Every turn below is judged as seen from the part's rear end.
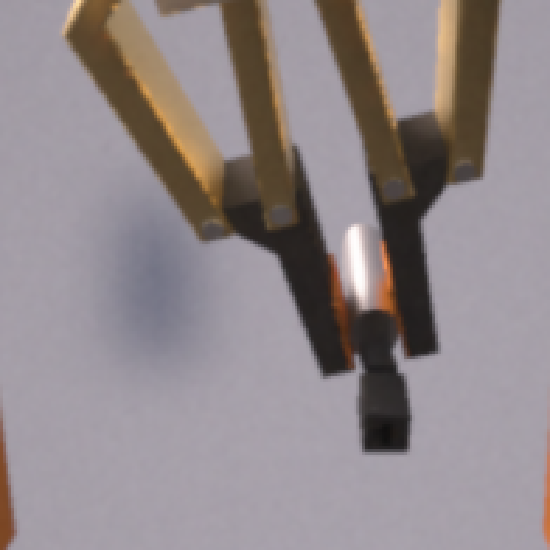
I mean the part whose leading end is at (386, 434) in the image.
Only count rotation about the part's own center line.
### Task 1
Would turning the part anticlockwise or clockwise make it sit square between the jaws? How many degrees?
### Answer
16° clockwise
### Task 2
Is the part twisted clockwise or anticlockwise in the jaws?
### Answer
anticlockwise
